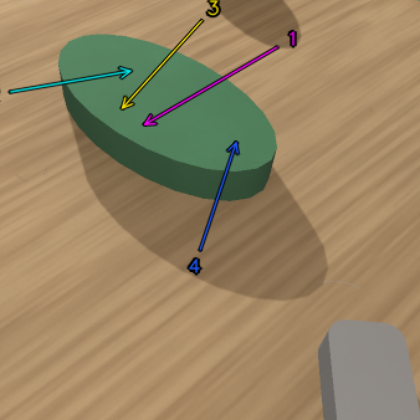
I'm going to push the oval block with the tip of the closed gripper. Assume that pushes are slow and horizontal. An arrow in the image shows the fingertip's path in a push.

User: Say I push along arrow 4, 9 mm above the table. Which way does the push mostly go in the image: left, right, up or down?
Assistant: up

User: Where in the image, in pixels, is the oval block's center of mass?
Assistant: (161, 111)

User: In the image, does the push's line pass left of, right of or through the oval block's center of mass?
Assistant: Right of it

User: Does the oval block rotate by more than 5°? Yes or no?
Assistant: Yes
